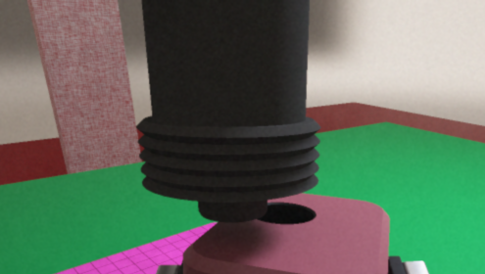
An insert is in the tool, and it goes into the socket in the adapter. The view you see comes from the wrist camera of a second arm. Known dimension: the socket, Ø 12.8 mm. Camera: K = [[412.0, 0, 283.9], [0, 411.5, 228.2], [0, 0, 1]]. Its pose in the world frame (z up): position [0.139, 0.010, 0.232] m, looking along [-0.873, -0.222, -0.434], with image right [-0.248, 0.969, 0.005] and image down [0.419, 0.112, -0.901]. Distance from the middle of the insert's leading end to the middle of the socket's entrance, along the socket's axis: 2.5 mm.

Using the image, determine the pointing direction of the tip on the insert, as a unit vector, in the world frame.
[0.09, 0.01, -1.00]
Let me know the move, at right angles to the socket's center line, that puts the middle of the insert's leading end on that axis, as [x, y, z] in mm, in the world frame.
[-10.3, 6.3, -1.1]
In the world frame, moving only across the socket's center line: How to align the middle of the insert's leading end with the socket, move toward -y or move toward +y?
+y
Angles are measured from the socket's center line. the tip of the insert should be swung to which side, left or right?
left
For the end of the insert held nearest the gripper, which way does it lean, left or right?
left
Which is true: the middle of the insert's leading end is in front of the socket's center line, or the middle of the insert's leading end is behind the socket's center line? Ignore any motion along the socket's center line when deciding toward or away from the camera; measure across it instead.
In front
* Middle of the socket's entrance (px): (282, 212)
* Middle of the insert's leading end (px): (233, 211)
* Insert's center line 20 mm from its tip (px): (230, 92)
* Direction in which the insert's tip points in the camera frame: [-0.02, 0.94, 0.35]
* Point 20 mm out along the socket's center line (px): (288, 107)
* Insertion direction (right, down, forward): [-0.05, 0.93, 0.36]
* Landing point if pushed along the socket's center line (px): (233, 225)
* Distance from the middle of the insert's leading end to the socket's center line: 12.2 mm
